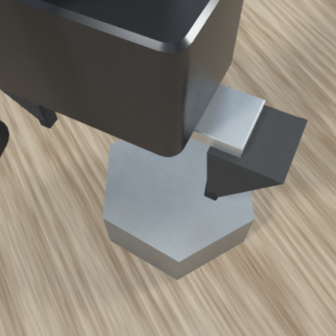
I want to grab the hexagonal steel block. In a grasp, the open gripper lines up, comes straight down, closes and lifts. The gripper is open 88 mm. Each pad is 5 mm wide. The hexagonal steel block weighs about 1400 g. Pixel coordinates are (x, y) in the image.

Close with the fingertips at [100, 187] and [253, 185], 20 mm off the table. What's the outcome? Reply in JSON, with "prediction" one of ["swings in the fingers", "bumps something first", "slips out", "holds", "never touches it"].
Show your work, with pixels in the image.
Way in: clear.
The fingers overlap it by 13 mm from their tips.
Width at the pads: 77 mm
Once gripped, the pads press on it head-on.
Weight: about 1400 g
Center of mass: [177, 193], 3 mm horizontally from the middle of where it's gripped
The pads can hold that.
Answer: {"prediction": "holds"}
